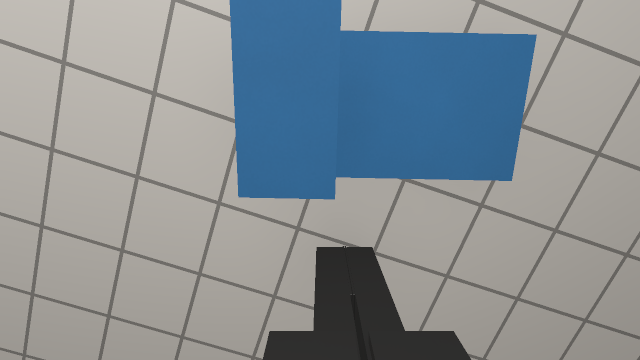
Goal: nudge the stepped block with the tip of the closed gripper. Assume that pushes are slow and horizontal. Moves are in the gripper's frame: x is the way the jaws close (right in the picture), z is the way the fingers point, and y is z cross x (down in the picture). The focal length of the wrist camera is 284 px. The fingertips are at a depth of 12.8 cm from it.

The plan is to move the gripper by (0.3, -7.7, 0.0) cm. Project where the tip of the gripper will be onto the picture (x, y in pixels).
(354, 84)

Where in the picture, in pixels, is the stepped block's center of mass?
(355, 108)

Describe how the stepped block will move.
It slides along with almost no turn.

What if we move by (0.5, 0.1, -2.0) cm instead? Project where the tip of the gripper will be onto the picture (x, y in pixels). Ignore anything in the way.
(360, 292)

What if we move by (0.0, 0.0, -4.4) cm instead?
(355, 336)

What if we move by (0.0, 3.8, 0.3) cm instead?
(342, 329)

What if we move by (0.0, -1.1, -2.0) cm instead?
(348, 263)
